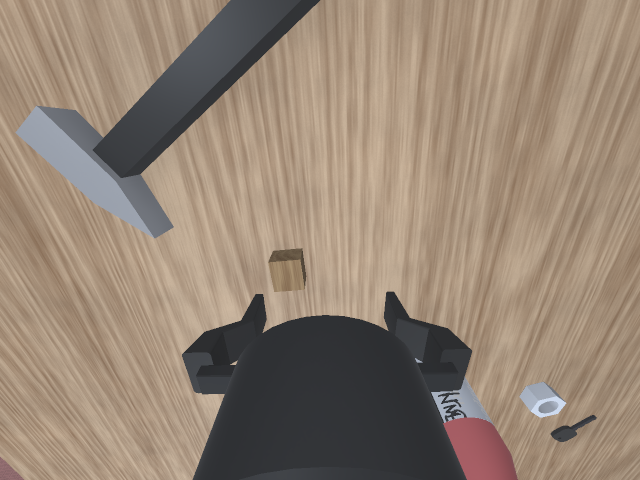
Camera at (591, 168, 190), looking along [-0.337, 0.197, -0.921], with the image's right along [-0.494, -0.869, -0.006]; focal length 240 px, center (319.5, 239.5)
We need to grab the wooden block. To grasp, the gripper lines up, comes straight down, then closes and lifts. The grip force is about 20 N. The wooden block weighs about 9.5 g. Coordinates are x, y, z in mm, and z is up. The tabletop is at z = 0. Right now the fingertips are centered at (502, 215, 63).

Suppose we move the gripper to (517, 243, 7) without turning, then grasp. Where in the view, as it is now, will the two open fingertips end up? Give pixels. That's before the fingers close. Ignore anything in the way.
(243, 266) and (333, 264)

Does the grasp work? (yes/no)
yes
